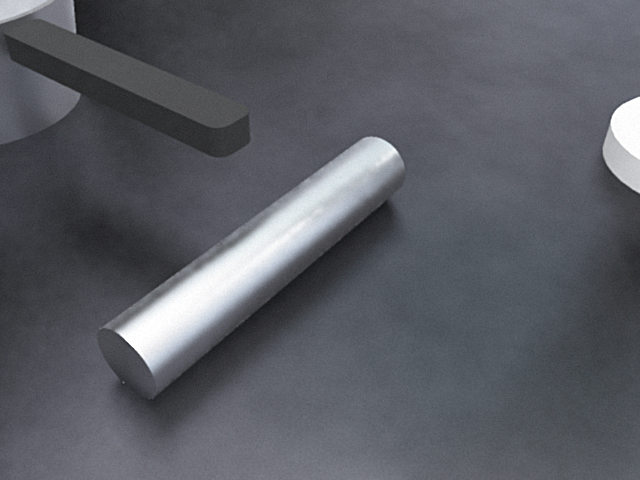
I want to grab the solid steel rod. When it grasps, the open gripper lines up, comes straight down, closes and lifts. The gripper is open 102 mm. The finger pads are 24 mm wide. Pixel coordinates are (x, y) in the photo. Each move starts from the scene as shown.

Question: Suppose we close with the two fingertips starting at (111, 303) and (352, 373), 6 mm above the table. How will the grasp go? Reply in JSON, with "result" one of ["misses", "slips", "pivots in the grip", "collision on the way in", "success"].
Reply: {"result": "pivots in the grip"}

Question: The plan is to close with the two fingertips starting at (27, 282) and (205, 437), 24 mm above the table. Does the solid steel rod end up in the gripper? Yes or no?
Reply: No
